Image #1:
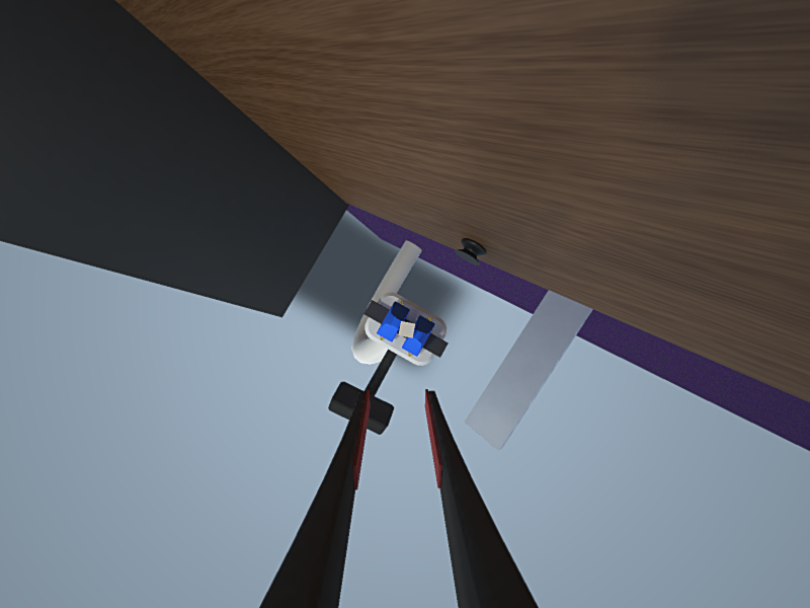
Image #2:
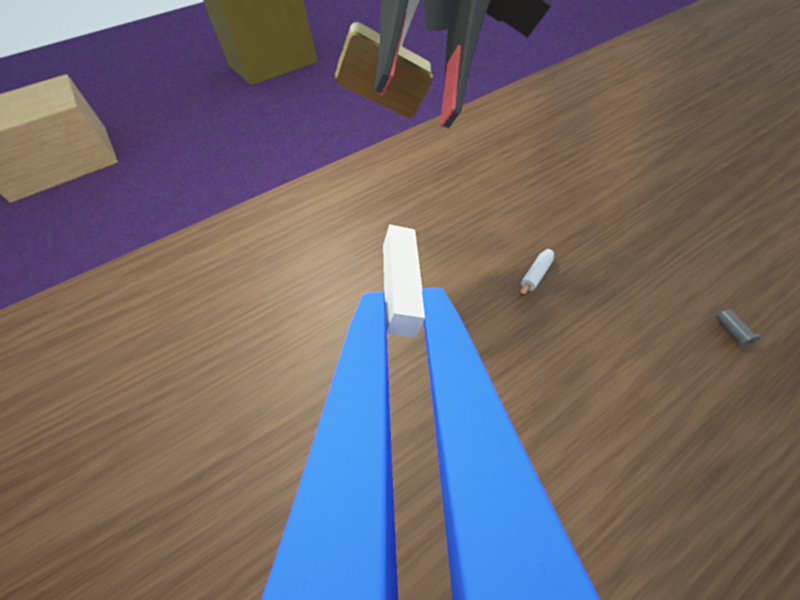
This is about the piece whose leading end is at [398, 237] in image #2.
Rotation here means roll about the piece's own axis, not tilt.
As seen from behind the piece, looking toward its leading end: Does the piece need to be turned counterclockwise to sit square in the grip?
yes
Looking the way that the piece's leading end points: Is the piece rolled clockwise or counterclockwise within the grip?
clockwise
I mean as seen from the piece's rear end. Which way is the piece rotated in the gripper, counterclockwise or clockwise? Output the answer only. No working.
clockwise
